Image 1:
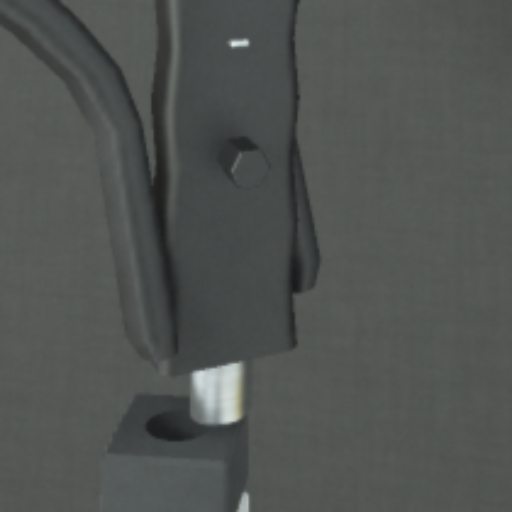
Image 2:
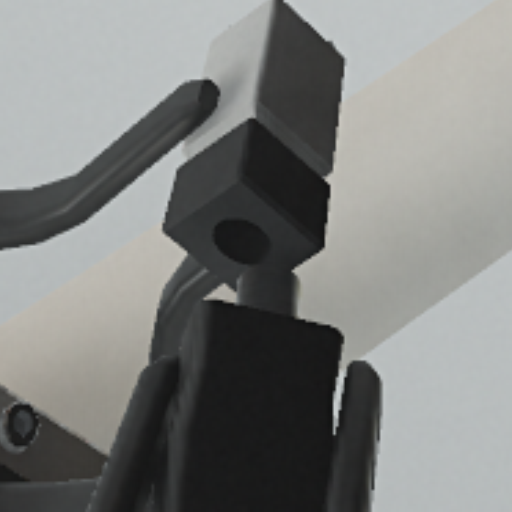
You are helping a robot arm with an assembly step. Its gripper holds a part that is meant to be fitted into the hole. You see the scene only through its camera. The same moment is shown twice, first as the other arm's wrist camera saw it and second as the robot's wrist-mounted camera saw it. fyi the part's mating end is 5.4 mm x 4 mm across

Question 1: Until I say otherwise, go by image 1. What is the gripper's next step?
Twist the part 30.4° clockwise, as seen from its back end. Shift the part 3.7 mm left and 0.9 mm to the far side. Then slide it straight in.
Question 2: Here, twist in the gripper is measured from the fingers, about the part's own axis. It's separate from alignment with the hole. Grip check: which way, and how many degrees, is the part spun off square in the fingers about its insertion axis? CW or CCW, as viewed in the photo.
CW 19.0°
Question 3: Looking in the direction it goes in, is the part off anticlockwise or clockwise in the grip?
clockwise
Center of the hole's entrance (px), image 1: [178, 425]
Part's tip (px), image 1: [221, 411]
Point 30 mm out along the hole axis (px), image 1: [180, 72]
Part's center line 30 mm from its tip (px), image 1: [226, 54]
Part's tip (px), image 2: [270, 281]
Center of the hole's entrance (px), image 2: [242, 241]
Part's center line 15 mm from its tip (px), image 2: [246, 465]
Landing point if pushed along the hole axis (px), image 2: [273, 267]
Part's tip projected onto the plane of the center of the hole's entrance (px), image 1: [221, 428]
